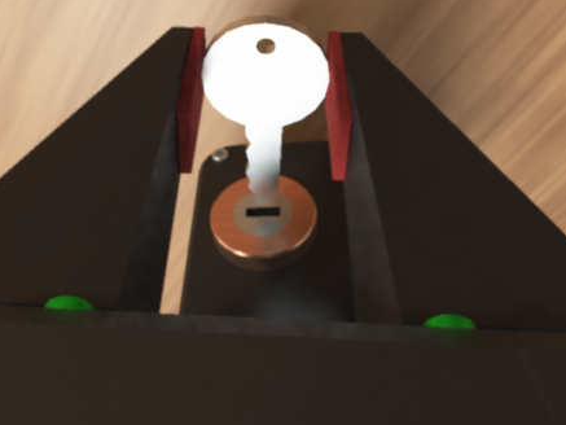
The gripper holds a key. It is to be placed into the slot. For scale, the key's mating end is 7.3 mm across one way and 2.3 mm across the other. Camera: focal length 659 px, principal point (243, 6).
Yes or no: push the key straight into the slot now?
No. Tilt the key's tail end 7° left, pivoting on its tip. Then slide it straight in.
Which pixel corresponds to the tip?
(261, 200)
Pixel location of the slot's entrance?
(262, 212)
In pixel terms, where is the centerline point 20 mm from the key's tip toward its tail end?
(263, 130)
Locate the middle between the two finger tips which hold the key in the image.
(265, 55)
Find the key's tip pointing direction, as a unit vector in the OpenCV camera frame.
[-0.01, 0.86, 0.50]
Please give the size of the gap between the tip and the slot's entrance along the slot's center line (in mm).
3.7
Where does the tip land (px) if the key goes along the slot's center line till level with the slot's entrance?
(262, 212)
